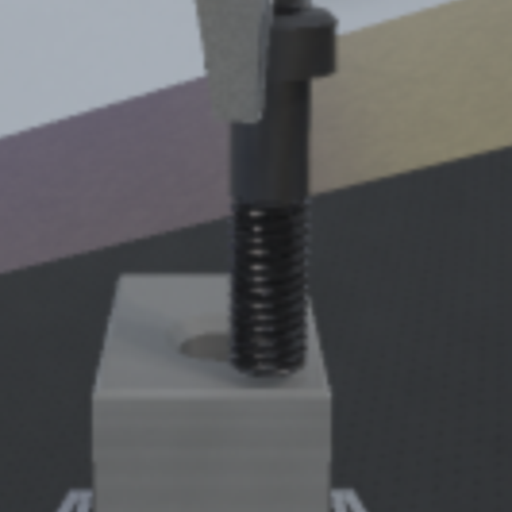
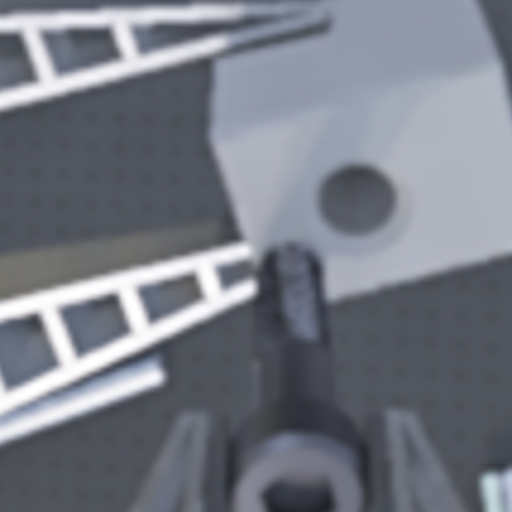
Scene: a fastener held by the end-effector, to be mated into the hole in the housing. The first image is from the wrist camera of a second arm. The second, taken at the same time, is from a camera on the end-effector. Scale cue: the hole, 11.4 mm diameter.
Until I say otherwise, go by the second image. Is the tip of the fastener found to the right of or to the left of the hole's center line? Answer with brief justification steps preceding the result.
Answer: Tip at [289, 271], hole at [358, 208]
Gap along the axis ≈ 1.7 mm
Pushed straight in, it lands at [289, 264]
Its miss has a component of 73.3 px left
Scale that way ≈ 7.26 px/mm
Offset = 73.3 / 7.26 = 10.1 mm
Answer: Left
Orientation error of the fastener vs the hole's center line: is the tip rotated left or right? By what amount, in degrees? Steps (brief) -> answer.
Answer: Tip at [289, 271]
30 mm back along its center line: [295, 415]
If it were straight, that would be at [295, 415]
The difference has a component of 0.0 px left
At about 8.57 px/mm, that's 0.0 / 8.57 = 0.0 mm
Its tail end leans asin(0.0 / 30) = 0° that way
Answer: 0°
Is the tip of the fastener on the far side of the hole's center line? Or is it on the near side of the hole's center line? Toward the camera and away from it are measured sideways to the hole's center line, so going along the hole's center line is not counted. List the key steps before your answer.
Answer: The second image: tip at [289, 271], hole at [358, 208]
The first image: tip at [267, 361], hole at [220, 336]
Let g be the gap along the axis, d the offset away from the second image's camera, and s the offset to the right in the second image
s ≈ -10.1 mm
In the second image it looks 7.2 mm out along the axis: 0.51 g + 0.86 d + 0.04 s = 7.2
In the first image it looks -3.1 mm out along the axis: 0.91 g - 0.07 d + 0.4 s = -3.1
Solving: g = 1.6 mm, d = 7.9 mm
Answer: Far side
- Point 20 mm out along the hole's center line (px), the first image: [220, 193]
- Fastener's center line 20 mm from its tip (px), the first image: [269, 207]
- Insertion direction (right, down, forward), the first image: [0.00, 0.98, 0.20]
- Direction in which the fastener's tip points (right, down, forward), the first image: [0.00, 0.98, 0.20]
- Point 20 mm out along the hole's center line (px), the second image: [369, 292]
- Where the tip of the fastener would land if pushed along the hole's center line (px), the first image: [267, 374]
